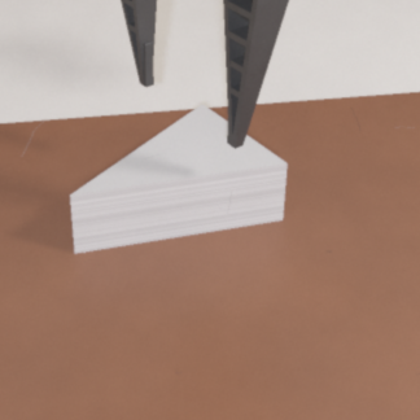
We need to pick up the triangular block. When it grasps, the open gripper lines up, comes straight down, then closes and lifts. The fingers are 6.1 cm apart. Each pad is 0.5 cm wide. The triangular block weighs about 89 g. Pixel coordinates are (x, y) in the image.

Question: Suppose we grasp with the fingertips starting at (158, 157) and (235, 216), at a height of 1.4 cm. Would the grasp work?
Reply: Yes.
